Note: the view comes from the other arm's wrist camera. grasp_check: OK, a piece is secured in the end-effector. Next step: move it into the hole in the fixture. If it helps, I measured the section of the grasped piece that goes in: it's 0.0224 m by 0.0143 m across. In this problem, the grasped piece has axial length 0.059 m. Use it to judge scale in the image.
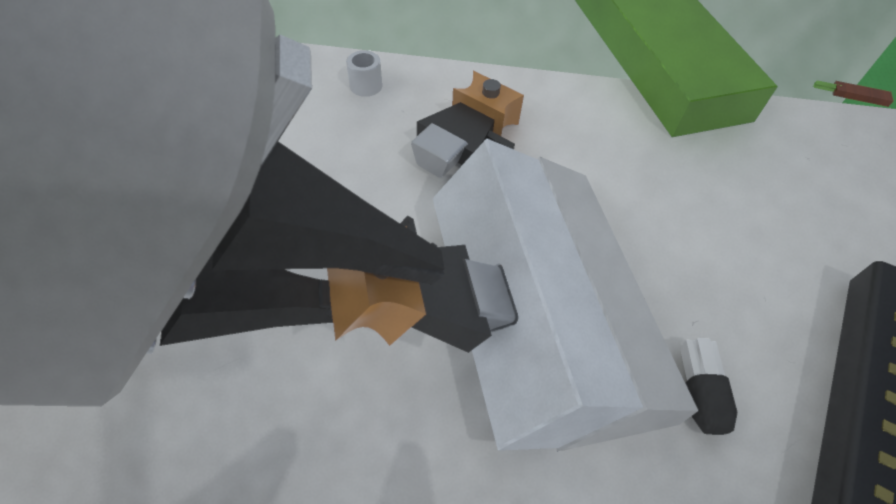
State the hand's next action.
It's lined up and straight, so slide it straight in.
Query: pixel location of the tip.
x=495, y=301
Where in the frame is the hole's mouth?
x=495, y=301
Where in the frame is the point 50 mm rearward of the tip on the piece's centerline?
x=371, y=280
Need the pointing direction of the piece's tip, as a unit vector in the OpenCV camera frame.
[0.79, 0.18, 0.58]
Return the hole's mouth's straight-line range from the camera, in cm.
19.1 cm
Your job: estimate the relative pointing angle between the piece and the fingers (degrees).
0°
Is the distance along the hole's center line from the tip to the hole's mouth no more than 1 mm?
yes
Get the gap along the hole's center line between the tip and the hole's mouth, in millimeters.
0.2 mm
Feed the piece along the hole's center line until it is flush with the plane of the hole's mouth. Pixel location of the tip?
x=495, y=301
